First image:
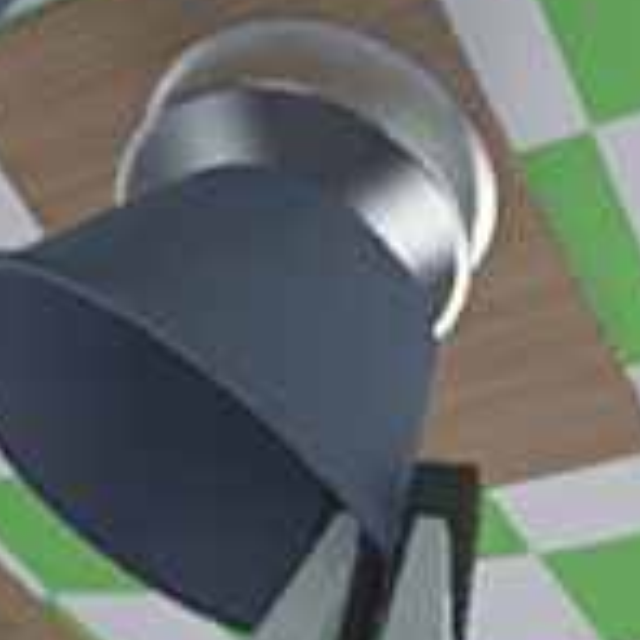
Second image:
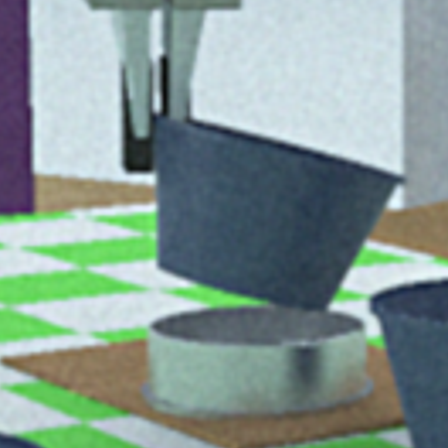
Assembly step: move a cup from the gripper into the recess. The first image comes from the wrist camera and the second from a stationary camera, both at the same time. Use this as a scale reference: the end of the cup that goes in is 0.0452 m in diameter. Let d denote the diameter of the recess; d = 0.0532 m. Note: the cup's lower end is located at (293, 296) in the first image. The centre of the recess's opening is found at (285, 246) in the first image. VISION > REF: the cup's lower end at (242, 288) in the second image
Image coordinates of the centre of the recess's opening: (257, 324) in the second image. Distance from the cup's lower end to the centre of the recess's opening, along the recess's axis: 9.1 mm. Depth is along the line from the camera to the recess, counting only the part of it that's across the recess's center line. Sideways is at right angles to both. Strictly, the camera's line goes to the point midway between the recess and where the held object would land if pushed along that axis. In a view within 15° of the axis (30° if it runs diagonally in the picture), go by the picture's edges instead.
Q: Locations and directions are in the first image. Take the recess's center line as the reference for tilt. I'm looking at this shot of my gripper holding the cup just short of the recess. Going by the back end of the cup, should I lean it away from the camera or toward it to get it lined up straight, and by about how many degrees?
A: Toward the camera, 8°

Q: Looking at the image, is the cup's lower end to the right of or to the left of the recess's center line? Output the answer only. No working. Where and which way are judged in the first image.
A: Right

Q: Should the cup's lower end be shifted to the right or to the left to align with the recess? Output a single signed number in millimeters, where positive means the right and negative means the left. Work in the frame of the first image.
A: -4

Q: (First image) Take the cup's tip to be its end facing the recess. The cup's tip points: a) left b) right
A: b
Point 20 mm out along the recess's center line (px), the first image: (247, 335)
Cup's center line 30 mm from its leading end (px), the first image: (179, 442)
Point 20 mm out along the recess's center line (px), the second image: (256, 246)
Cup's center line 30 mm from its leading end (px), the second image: (271, 174)
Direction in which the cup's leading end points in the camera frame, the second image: [-0.26, 0.96, 0.05]
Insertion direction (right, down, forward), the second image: [-0.01, 0.99, 0.16]
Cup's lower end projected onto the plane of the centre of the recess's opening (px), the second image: (242, 323)
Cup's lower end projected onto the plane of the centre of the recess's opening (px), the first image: (308, 257)
